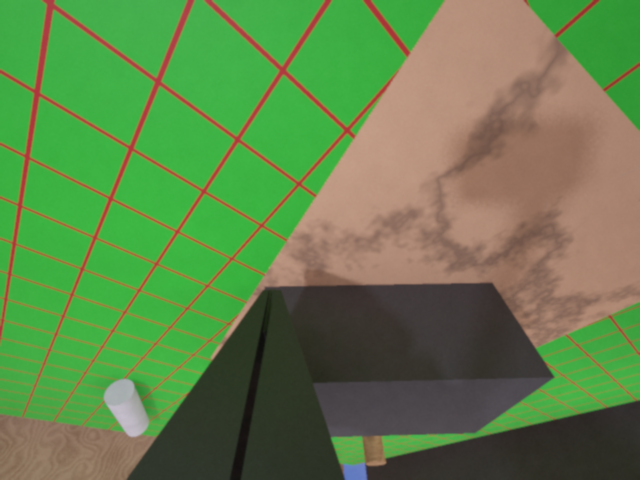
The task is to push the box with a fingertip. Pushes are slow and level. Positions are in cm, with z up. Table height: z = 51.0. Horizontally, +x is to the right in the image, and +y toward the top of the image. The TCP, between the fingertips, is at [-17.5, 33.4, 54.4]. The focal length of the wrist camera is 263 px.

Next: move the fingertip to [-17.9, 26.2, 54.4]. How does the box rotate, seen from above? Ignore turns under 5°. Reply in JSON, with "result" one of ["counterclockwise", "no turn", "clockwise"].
{"result": "counterclockwise"}

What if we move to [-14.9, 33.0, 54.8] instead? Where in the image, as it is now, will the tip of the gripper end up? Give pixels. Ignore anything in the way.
[321, 306]

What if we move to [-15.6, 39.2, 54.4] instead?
[303, 209]

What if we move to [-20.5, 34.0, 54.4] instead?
[214, 291]

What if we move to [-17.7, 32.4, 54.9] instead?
[271, 315]
